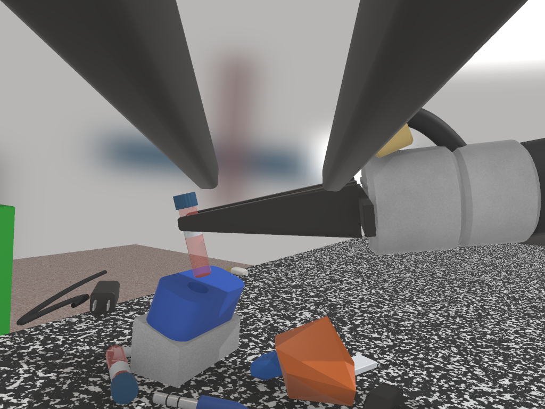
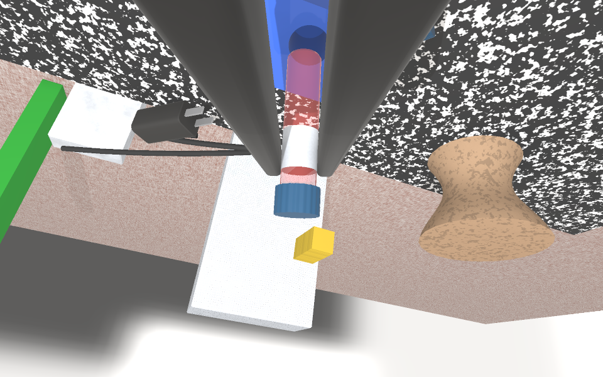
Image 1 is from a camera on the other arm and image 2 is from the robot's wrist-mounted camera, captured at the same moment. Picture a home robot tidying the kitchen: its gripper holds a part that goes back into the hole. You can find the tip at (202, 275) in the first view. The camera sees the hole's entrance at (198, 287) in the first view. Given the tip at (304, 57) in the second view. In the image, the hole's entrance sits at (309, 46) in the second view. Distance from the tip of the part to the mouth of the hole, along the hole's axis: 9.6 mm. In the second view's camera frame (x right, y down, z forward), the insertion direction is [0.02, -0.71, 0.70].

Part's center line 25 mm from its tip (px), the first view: (195, 242)
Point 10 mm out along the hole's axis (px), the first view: (202, 275)
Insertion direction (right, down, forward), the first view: [-0.35, 0.92, 0.18]
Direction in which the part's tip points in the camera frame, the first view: [0.21, 0.97, 0.08]
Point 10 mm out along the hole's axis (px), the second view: (309, 57)
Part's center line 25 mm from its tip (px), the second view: (301, 118)
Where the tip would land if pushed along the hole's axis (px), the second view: (304, 46)
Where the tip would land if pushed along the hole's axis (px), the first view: (198, 286)

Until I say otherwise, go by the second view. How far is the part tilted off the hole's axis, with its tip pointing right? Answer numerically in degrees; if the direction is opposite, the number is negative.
+1

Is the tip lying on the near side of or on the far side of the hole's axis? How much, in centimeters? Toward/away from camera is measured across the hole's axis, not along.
0.01 cm to the far side

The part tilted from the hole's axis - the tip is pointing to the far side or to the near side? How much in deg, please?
33° to the near side

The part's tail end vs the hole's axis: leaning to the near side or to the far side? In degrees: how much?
33° to the far side
